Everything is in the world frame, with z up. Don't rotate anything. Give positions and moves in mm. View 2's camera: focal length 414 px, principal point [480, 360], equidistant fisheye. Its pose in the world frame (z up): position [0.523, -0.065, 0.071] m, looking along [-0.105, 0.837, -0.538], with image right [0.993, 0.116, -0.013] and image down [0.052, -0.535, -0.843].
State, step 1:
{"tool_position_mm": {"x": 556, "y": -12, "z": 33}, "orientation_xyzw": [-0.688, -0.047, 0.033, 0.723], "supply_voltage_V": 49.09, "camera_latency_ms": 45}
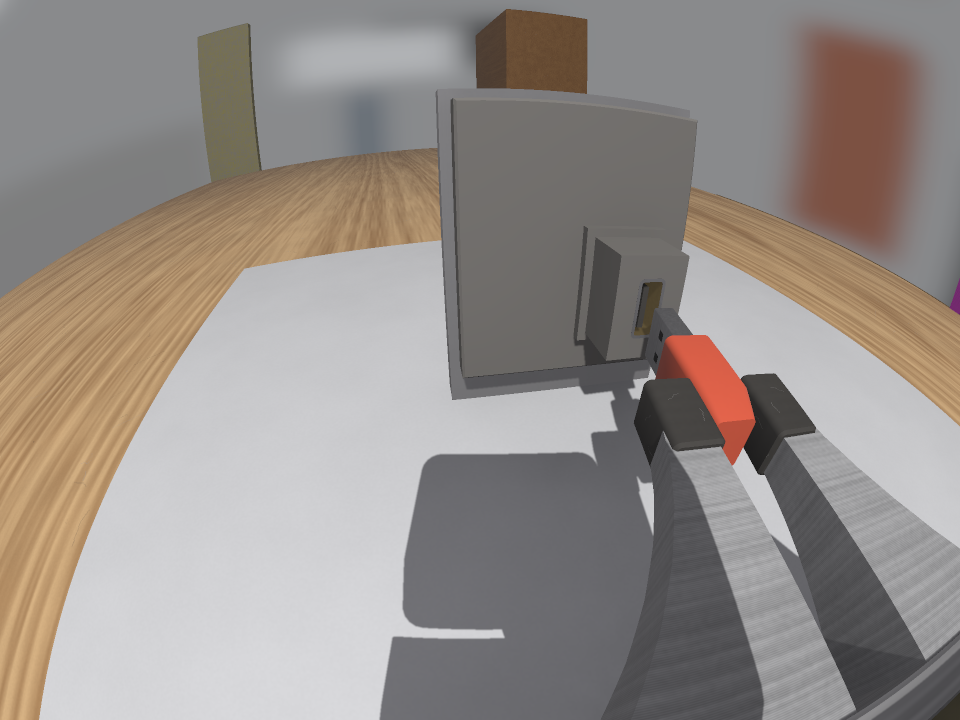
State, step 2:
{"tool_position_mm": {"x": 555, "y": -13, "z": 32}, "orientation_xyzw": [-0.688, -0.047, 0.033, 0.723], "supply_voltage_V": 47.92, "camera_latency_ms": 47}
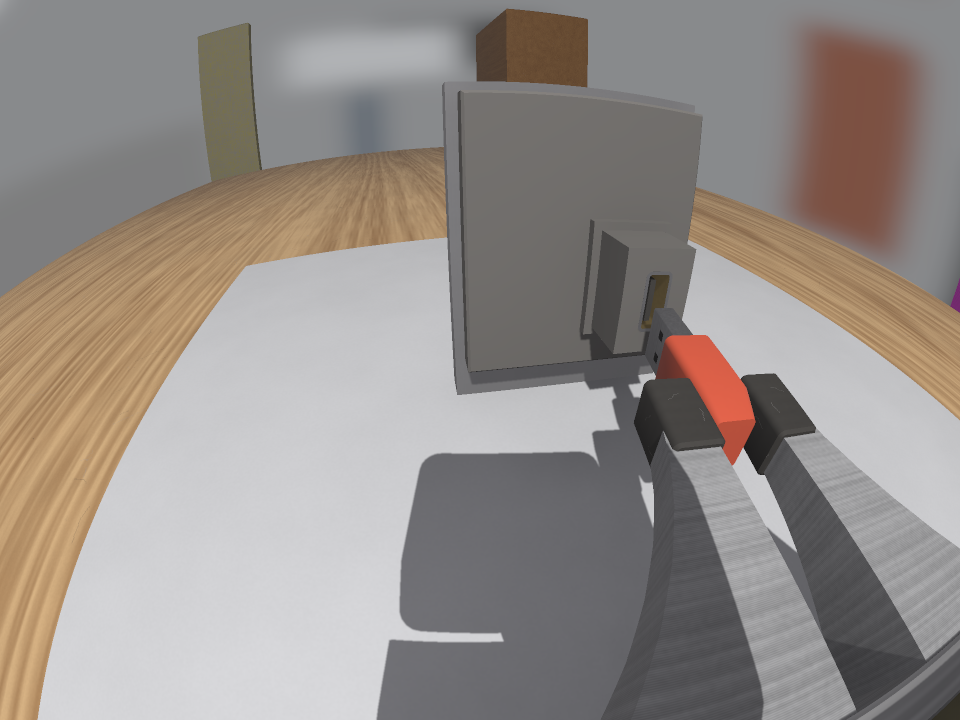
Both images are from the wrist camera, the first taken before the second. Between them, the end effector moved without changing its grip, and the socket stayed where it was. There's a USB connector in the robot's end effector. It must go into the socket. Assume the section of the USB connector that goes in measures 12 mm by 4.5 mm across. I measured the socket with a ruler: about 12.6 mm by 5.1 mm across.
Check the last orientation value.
[-0.688, -0.047, 0.033, 0.723]
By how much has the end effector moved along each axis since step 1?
{"x": -1, "y": -1, "z": -1}
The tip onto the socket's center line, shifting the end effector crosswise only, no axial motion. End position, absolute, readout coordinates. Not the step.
{"x": 555, "y": -13, "z": 38}
